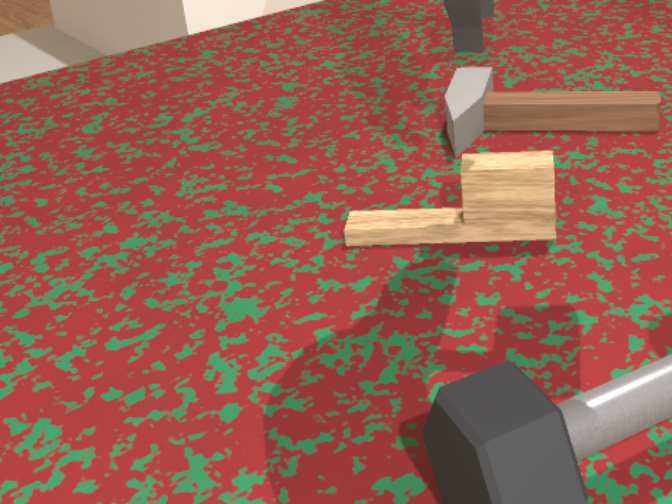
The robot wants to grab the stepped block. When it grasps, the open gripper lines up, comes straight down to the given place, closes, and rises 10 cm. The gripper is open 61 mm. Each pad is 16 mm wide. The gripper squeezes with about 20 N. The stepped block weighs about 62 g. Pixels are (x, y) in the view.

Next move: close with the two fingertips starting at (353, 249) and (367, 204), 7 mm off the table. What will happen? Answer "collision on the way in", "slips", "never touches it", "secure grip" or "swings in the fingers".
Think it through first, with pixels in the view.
Way in: clear.
The fingers overlap it by 5 mm from their tips.
Width at the pads: 25 mm
Once gripped, the pads press on it head-on.
Weight: about 62 g
Center of mass: (484, 203), 83 mm horizontally from the middle of where it's gripped
The pads can hold that.
Answer: secure grip
